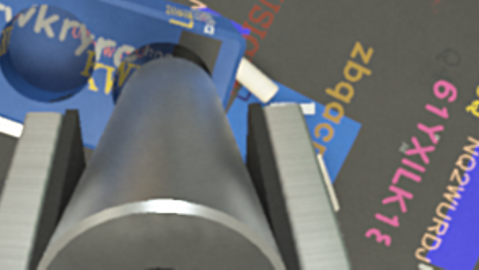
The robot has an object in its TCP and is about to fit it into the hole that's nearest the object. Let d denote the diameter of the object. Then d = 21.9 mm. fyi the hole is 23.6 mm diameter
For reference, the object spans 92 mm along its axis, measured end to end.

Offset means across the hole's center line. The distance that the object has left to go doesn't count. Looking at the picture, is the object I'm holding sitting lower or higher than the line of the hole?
lower
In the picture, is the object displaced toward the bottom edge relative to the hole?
Yes
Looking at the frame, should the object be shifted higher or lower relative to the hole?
Higher
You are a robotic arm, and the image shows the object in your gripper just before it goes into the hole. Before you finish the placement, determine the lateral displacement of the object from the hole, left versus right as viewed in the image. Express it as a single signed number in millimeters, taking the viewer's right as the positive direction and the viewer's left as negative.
+1.6 mm
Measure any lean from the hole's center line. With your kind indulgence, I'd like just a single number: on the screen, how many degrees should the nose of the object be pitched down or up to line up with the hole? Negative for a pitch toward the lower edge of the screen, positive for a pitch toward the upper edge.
+3°
